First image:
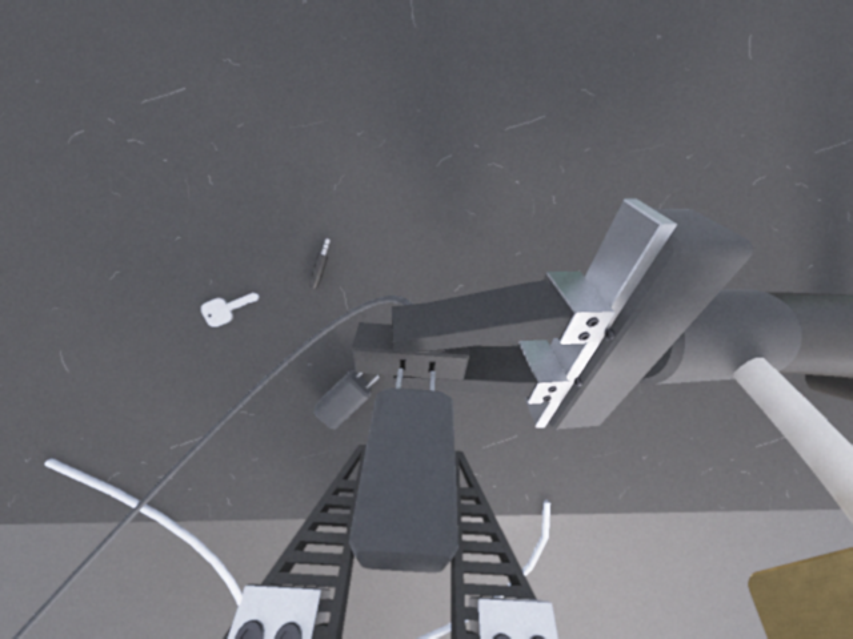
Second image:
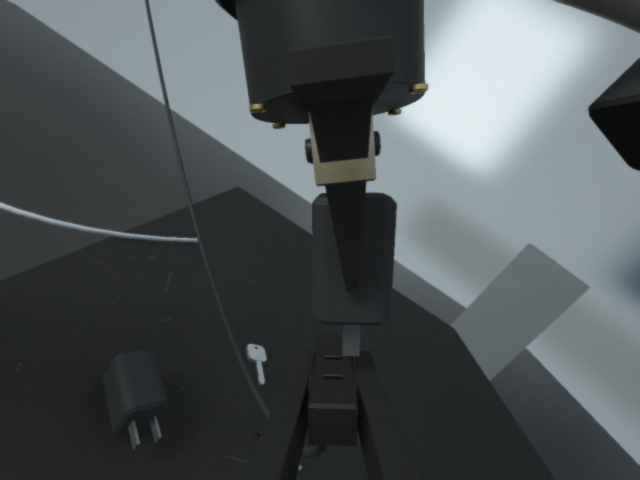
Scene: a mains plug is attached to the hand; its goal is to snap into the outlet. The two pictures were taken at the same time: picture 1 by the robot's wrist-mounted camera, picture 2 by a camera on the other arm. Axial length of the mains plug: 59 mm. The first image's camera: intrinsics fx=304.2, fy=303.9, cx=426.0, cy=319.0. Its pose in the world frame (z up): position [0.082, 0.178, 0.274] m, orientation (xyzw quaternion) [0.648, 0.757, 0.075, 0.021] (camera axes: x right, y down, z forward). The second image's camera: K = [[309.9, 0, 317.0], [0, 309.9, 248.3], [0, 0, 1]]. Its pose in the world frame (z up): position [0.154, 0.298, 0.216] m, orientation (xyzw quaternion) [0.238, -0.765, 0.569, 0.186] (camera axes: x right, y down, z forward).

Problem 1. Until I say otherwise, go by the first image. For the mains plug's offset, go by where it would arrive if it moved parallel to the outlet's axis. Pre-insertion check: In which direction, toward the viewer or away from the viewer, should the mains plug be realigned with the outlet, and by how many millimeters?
Away from the viewer, 6.5 mm

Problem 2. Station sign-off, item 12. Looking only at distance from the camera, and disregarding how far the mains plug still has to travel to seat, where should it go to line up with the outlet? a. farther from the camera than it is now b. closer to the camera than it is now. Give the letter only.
a

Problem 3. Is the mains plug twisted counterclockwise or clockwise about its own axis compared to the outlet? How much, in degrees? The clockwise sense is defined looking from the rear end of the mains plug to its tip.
0 degrees
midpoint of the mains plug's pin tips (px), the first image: (416, 374)
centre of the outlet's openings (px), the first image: (417, 366)
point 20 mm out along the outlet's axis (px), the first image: (414, 406)
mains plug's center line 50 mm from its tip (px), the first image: (405, 520)
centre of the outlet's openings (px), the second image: (333, 366)
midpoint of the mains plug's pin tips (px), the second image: (349, 346)
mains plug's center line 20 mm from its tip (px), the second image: (350, 299)
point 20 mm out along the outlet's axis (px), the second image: (333, 321)
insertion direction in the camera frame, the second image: [0.01, 0.97, 0.24]
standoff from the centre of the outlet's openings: 9.4 mm
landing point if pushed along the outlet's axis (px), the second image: (349, 367)
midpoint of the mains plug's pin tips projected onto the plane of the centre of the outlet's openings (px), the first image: (417, 356)
